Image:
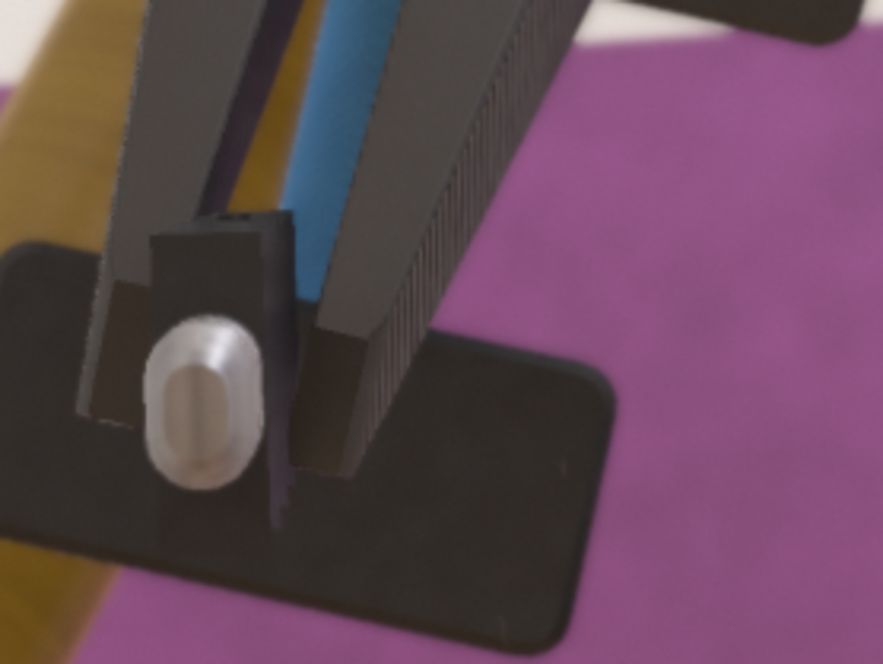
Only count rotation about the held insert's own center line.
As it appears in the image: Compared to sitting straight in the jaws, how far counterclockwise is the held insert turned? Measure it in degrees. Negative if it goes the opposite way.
15
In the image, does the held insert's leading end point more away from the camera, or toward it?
Toward
